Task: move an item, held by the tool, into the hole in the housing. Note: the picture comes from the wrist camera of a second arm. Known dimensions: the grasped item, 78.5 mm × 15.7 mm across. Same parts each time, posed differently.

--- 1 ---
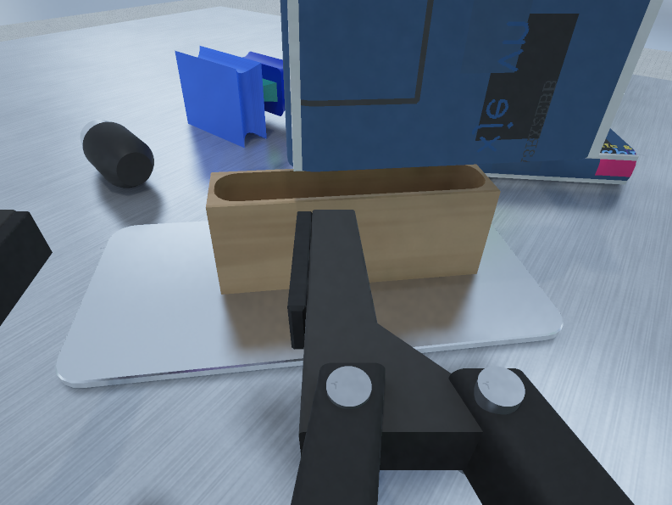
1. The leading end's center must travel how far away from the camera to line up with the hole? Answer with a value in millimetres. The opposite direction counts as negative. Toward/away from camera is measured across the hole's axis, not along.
6
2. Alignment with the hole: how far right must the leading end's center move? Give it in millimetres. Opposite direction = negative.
-23
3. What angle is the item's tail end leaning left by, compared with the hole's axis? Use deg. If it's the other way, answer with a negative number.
0
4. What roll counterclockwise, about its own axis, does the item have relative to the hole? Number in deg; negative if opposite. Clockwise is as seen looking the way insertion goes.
0

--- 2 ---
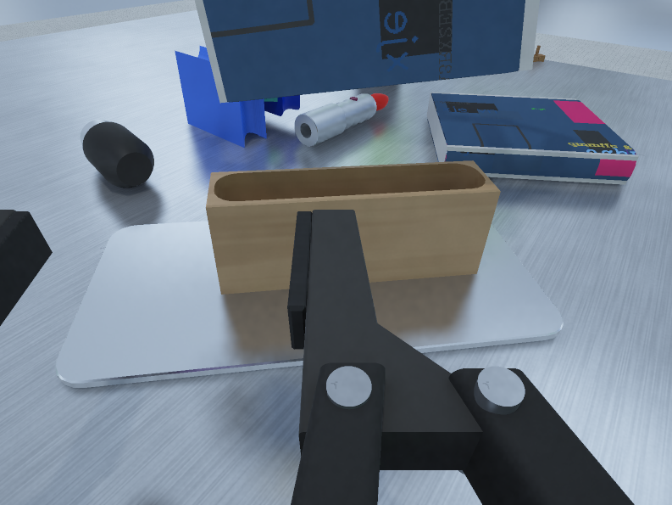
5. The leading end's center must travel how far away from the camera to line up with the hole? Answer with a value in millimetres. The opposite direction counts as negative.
-4
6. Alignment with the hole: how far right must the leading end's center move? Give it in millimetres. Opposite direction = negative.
-2
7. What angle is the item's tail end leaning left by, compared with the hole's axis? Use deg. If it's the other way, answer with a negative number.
9
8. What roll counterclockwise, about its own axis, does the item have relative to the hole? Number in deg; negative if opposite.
-14

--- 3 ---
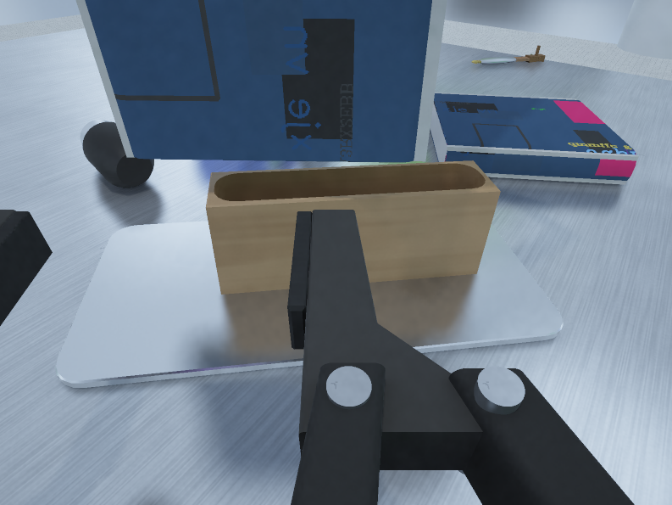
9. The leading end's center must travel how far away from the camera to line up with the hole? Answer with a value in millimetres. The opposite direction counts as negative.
3
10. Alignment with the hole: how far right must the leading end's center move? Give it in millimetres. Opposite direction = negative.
22
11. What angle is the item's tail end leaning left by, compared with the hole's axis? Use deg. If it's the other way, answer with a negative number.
2
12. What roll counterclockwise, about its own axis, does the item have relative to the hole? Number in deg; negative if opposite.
-11

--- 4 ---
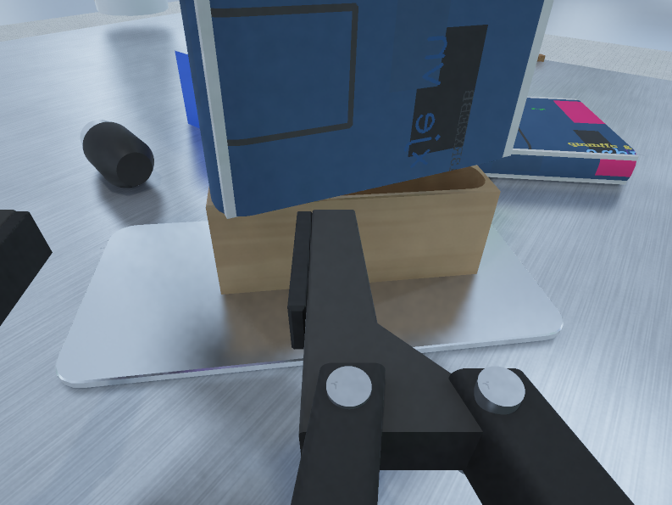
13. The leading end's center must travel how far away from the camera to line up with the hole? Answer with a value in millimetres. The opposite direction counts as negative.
16
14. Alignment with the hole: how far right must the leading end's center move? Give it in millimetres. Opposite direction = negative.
-5
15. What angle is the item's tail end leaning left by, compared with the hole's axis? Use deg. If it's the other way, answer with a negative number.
0
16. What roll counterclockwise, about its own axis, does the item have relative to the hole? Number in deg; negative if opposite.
18

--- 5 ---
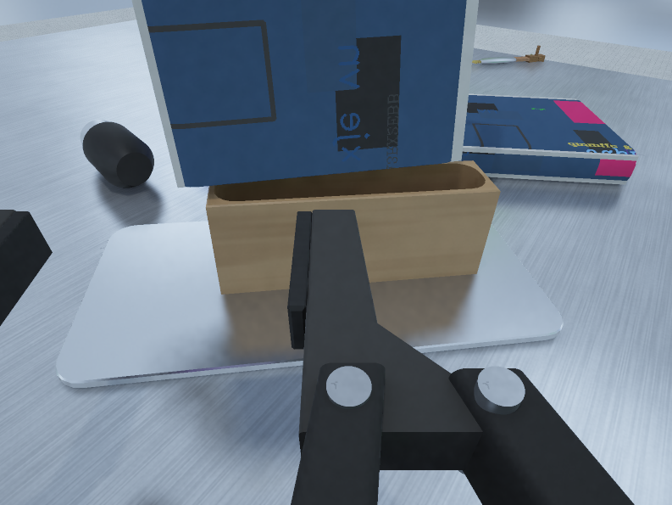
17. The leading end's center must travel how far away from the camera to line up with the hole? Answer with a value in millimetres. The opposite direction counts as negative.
1
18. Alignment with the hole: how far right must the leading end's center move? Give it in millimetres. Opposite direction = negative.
10
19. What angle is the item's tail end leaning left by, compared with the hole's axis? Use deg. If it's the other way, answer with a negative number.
4
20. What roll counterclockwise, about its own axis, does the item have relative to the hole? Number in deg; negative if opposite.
0

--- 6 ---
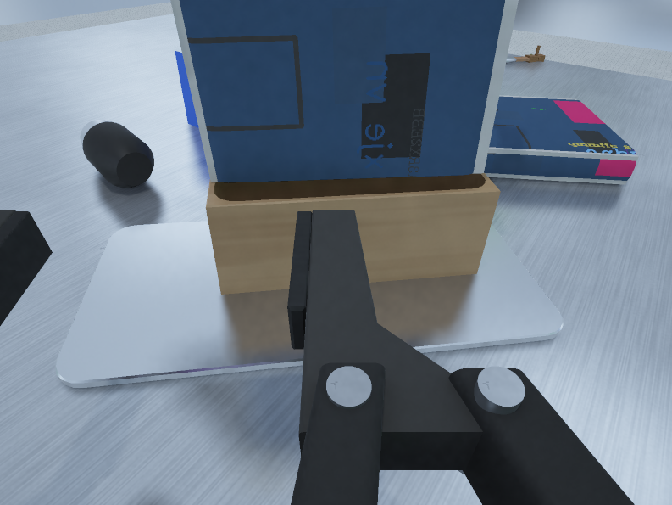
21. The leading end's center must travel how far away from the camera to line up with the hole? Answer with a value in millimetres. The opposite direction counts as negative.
-4
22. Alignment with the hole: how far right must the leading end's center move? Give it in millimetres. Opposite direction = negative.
3
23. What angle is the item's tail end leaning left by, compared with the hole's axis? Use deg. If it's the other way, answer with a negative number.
3
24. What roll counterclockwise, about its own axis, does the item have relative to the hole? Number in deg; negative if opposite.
-7
